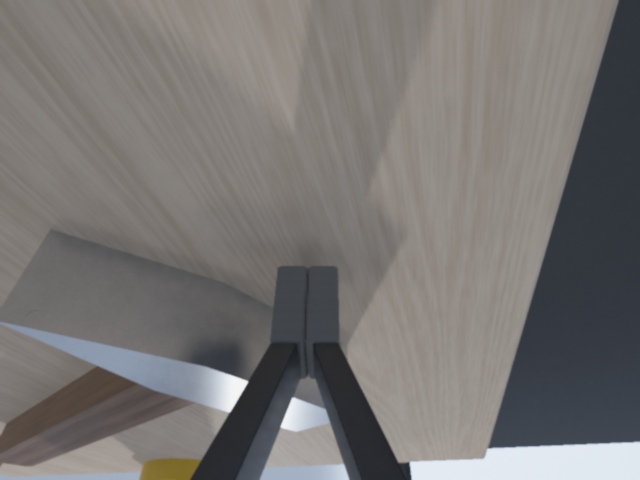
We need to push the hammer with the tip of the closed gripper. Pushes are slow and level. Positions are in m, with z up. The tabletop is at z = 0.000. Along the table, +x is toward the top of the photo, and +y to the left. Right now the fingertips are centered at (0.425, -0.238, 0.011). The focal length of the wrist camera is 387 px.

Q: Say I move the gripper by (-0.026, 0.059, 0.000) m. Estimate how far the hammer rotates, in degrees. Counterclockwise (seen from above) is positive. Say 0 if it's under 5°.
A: 32

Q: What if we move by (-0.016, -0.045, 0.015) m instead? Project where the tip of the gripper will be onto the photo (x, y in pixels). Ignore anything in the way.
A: (450, 359)
